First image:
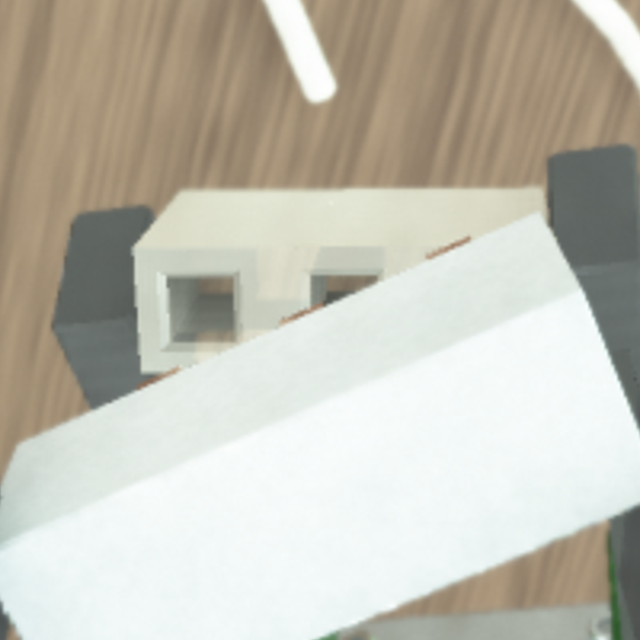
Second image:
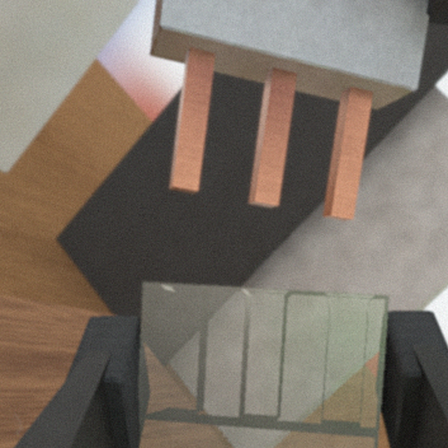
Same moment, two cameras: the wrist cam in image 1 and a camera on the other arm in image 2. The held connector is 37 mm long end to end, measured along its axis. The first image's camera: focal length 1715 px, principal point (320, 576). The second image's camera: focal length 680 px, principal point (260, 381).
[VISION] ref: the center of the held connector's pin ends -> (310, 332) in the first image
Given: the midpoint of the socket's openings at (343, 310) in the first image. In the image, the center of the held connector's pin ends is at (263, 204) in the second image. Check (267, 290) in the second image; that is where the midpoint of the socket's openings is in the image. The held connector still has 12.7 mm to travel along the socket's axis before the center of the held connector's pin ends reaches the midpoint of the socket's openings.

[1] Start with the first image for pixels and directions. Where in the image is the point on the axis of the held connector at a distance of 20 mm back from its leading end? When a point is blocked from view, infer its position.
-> (313, 423)
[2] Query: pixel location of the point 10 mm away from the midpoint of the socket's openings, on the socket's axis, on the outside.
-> (335, 342)
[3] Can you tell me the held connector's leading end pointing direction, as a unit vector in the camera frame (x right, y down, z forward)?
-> [-0.01, -0.43, 0.91]
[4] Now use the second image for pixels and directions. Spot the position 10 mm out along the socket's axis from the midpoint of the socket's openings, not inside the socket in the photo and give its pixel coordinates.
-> (272, 222)
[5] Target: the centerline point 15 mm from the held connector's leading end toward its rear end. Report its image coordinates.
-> (277, 99)
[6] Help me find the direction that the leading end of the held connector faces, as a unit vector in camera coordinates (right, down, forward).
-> [-0.14, 0.98, 0.13]
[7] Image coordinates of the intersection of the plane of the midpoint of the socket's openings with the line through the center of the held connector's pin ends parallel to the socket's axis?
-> (258, 291)
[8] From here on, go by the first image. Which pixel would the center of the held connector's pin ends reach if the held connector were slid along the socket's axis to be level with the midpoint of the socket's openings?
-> (323, 292)
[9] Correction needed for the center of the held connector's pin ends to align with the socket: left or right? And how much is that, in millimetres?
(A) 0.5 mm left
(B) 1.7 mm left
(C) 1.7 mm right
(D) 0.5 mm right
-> C
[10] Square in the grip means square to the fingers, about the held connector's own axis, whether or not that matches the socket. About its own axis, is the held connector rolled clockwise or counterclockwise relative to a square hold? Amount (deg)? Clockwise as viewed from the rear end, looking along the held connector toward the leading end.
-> 23 deg counterclockwise
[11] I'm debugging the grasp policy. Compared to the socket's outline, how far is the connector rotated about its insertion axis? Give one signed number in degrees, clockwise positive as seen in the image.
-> -23°
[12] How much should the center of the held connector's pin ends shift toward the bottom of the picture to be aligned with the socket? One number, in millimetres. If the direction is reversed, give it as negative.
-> 1.5
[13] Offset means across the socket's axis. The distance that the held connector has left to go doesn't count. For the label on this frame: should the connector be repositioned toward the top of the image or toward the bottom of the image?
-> Bottom
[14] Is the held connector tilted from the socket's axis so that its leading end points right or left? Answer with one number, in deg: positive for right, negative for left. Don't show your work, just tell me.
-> -5
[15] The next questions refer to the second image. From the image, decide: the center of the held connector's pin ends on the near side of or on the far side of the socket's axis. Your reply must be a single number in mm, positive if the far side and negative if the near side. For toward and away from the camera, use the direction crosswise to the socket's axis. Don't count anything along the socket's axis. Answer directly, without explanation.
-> 1.7
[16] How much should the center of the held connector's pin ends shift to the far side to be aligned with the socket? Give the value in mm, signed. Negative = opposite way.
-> -1.7
